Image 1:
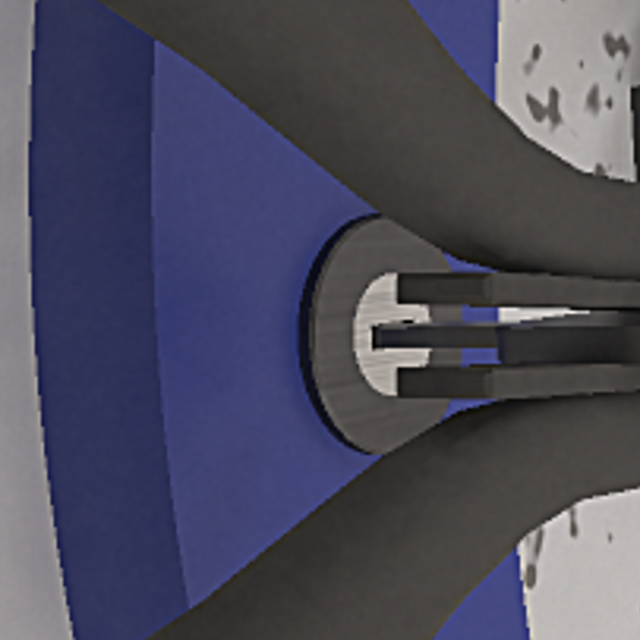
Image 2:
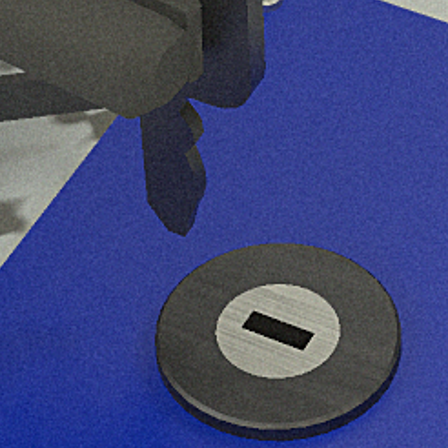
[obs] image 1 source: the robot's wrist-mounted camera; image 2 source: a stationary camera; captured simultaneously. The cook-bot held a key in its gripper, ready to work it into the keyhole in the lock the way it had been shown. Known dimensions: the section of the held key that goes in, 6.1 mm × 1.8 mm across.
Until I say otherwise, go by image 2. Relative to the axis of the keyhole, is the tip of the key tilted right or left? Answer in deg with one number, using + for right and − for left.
0
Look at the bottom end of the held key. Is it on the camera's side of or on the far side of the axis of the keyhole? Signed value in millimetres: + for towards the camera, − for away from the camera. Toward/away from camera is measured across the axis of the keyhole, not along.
-6.4
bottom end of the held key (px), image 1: (380, 334)
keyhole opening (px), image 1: (393, 334)
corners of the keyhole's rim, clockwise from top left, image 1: (370, 324), (413, 319), (415, 344), (372, 350)
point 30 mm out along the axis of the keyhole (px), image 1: (624, 335)
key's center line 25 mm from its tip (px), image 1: (590, 334)
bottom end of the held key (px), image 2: (181, 227)
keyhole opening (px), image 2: (278, 330)
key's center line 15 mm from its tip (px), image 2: (172, 117)
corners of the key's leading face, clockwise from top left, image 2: (177, 218), (193, 224), (184, 237), (168, 230)
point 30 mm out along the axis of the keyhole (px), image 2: (268, 111)
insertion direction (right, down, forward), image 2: [0.01, 0.63, 0.77]
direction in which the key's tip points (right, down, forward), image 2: [0.01, 0.63, 0.77]
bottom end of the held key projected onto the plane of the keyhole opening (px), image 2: (185, 287)
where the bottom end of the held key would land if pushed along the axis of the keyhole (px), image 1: (320, 334)
